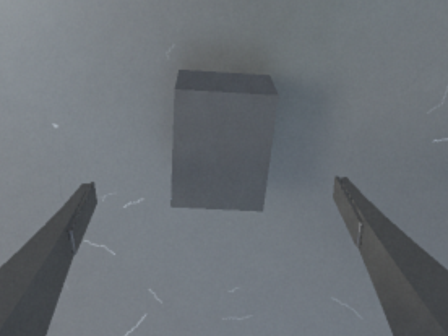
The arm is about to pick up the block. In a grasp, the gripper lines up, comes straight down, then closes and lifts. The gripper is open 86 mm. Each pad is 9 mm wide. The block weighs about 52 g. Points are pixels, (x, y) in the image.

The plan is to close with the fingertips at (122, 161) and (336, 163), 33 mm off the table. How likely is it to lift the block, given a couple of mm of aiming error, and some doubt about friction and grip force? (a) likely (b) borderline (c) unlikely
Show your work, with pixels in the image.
Way in: clear.
Between the pads: nothing. They close 7 mm short of it.
Answer: c
